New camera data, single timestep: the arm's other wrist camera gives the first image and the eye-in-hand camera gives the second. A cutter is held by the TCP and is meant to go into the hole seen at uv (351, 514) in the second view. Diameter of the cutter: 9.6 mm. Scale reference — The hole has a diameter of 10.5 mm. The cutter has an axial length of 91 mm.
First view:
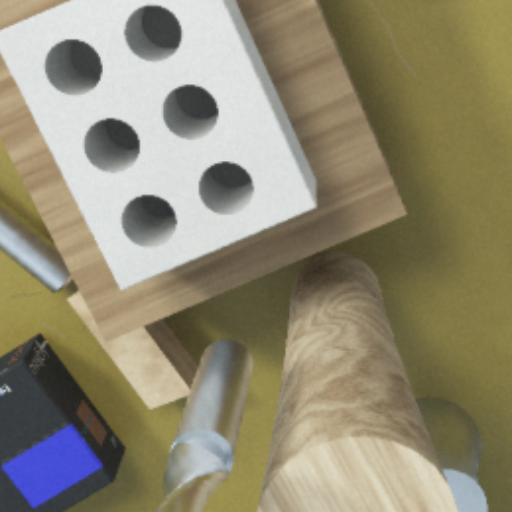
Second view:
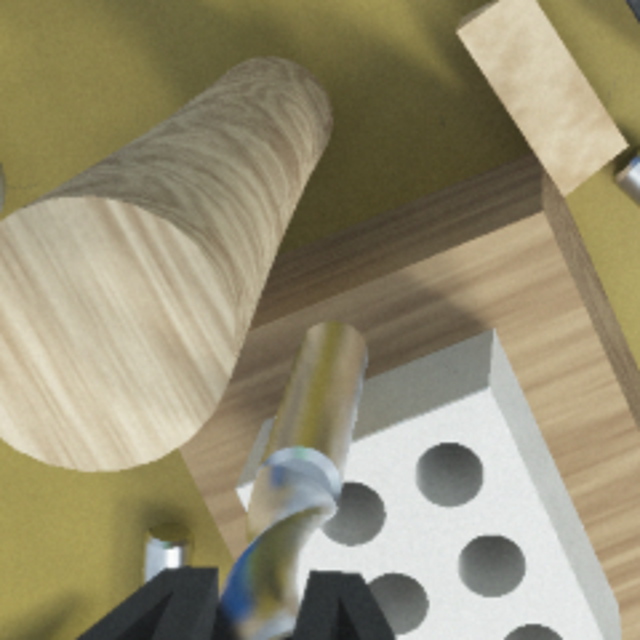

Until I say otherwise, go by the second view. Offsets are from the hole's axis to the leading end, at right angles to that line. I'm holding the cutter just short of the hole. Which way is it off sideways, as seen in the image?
Left.
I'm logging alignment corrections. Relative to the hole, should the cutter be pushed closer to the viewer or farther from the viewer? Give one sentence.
It should be pushed farther from the viewer.
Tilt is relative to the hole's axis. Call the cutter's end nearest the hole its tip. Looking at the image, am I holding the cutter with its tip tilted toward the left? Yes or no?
Yes
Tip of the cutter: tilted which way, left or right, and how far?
2° to the left
